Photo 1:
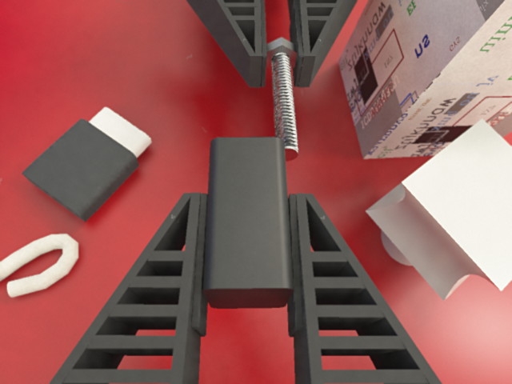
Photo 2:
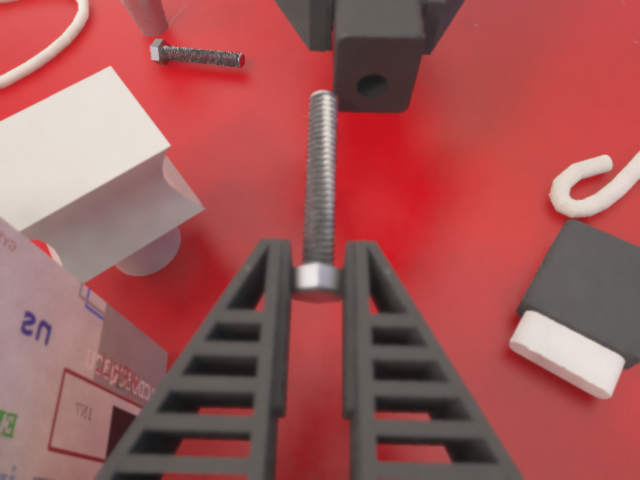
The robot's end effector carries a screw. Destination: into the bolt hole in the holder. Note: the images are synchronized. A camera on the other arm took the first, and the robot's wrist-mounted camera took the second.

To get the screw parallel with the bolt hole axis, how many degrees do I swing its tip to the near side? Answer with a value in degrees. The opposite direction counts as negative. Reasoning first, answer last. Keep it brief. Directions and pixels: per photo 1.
Tip at (287, 154)
30 mm back along its center line: (281, 75)
If it were straight, that would be at (281, 68)
The difference has a component of 7.0 px to the far side
At about 2.49 px/mm, that's 7.0 / 2.49 = 2.8 mm
Its back end leans asin(2.8 / 30) = 5° that way, so its tip points to the near side
Final answer: -5
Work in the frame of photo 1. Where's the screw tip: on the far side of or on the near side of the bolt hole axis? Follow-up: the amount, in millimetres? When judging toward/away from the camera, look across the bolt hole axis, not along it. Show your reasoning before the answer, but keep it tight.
Photo 1: tip at (287, 154), bolt hole at (248, 165)
Photo 2: tip at (323, 98), bolt hole at (372, 86)
Let g be the gap along the axis, d the offset away from photo 1's camera, and s the offset to the right in photo 1
s ≈ 9.9 mm
In photo 1 it looks 2.6 mm out along the axis: 0.86 g - 0.51 d + 0.03 s = 2.6
In photo 2 it looks 1.6 mm out along the axis: 0.71 g + 0.69 d - 0.15 s = 1.6
Solving: g = 3.3 mm, d = 1.1 mm
Final answer: 1.1 mm to the far side
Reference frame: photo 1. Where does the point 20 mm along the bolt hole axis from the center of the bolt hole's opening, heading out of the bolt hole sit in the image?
(247, 102)
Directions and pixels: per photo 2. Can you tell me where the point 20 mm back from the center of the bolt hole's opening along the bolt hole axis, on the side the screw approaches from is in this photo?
(375, 166)
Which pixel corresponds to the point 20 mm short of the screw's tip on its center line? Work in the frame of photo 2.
(320, 186)
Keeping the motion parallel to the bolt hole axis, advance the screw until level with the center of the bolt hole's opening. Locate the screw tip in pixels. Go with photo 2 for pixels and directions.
(324, 86)
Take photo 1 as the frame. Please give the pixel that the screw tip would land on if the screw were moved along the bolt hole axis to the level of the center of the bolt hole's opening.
(288, 165)
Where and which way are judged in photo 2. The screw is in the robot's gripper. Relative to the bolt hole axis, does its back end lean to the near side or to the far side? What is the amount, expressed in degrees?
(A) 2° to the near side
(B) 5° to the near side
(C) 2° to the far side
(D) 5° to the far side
D
